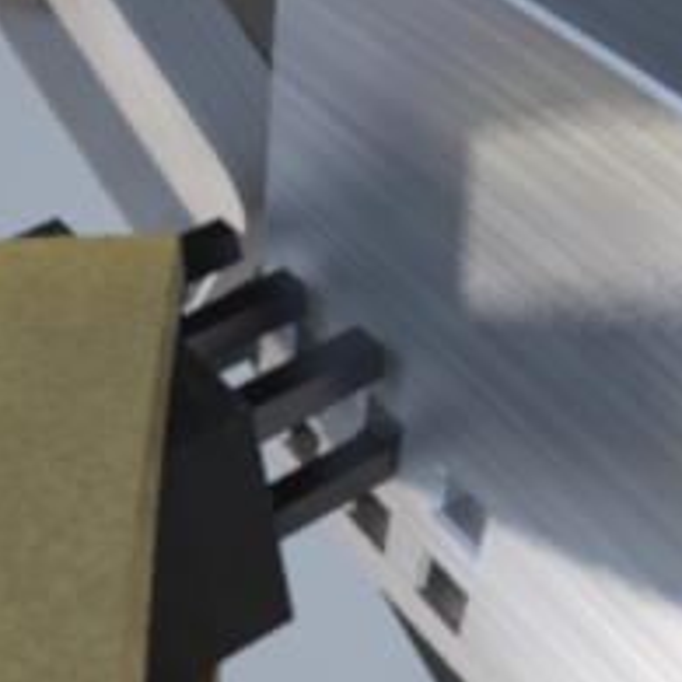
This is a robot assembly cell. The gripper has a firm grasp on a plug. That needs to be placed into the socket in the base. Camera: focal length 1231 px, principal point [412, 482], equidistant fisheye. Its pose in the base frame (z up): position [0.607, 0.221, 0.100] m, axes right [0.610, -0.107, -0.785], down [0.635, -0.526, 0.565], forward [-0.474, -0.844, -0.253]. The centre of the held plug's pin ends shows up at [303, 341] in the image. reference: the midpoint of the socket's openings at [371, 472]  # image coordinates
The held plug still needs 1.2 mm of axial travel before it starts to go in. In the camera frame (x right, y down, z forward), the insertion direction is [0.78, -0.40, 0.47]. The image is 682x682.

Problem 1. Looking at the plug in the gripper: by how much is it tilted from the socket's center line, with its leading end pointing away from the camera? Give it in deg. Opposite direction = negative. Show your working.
If it were straight, the plug would be seen about 64° from end-on
It's seen about 68° from end-on
Its rear end leans 68 - 64 = 4° further from the camera, so its leading end points nearer to the camera
=> -4
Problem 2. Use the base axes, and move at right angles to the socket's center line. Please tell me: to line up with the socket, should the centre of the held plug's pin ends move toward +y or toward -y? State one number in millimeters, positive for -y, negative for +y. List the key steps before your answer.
Move toward the bottom of the picture ≈ 14.2 mm, along [0.79, -0.59, 0.17]
Move further from the camera ≈ 0.8 mm, along [-0.61, -0.76, 0.22]
y: 14.2 × -0.59 + 0.8 × -0.76 = -9.0 mm
=> 9.0
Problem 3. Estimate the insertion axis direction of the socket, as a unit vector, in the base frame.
[0.00, -0.27, -0.96]
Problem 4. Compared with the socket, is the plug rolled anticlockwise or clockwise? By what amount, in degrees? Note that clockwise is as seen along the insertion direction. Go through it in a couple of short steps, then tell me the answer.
Across its leading end, its midline runs from [294, 274] to [312, 403]
Matched to the socket, that would run from [301, 281] to [306, 396]
So it's rolled about 9° anticlockwise
=> 9 deg anticlockwise
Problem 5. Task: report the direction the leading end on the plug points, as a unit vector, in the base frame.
[0.01, -0.18, -0.98]
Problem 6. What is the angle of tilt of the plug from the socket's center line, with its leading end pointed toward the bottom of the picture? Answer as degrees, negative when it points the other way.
-3
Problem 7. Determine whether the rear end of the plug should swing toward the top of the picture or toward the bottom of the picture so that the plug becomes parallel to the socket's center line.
up
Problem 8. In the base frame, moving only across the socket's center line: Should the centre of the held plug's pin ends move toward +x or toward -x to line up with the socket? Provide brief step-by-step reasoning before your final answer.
Move toward the bottom of the picture ≈ 14.2 mm, along [0.79, -0.59, 0.17]
Move further from the camera ≈ 0.8 mm, along [-0.61, -0.76, 0.22]
x: 14.2 × 0.79 + 0.8 × -0.61 = 10.7 mm
=> +x
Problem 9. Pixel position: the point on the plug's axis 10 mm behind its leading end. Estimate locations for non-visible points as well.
[214, 386]
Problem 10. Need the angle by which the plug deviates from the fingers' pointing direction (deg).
53
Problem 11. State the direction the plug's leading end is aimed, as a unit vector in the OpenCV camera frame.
[0.80, -0.46, 0.40]
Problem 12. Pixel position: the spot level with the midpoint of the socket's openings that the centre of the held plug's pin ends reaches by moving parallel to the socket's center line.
[314, 337]
